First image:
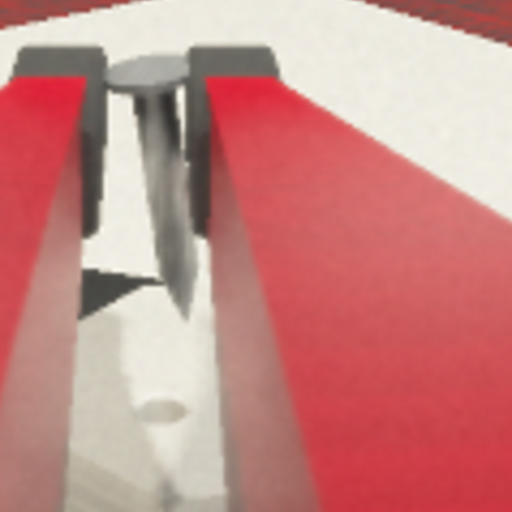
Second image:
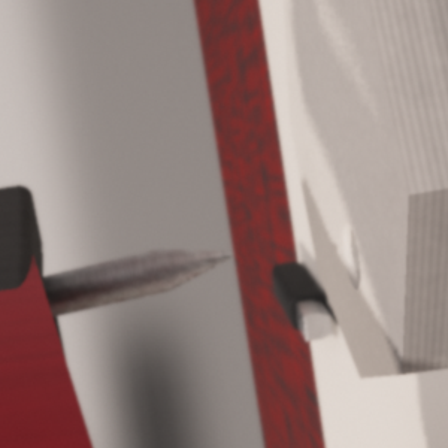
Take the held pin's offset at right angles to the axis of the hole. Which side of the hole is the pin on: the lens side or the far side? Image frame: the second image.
the lens side

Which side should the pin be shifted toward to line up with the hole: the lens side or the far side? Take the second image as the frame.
the far side

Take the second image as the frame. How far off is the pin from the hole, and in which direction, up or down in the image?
2 mm up

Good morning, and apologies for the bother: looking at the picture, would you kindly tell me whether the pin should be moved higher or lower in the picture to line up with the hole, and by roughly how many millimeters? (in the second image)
Lower, by 2 mm

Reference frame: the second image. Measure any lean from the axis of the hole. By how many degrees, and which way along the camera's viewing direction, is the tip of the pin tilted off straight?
4.0° toward the camera

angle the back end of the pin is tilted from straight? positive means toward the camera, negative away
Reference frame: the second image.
-4.0°

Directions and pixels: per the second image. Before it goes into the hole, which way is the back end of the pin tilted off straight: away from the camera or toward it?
The back end is tilted 4.0° away from the camera.

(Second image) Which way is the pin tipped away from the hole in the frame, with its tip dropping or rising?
rising

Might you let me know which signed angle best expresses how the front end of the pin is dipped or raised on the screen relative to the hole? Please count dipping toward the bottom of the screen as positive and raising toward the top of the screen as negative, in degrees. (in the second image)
-3.7°
